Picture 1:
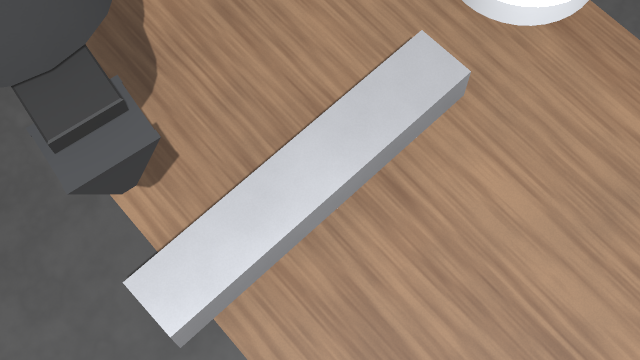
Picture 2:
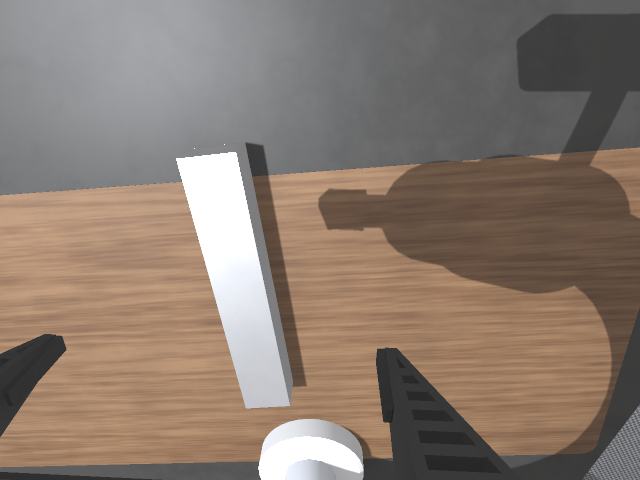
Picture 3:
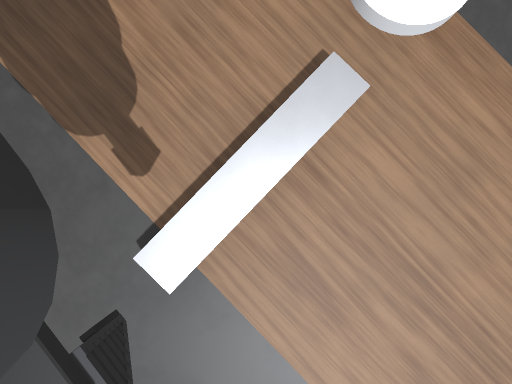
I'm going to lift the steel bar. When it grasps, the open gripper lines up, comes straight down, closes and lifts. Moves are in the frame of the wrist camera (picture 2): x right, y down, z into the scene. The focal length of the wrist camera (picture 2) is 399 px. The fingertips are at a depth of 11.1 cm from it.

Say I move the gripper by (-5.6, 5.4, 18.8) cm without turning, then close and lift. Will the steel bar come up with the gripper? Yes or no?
No

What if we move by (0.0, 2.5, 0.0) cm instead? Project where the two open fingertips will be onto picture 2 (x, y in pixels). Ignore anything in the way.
(66, 432) and (376, 446)

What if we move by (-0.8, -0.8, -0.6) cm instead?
(18, 318) and (347, 331)

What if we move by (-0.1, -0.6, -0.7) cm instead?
(45, 327) and (377, 340)

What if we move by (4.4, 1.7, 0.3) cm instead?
(222, 398) and (529, 411)
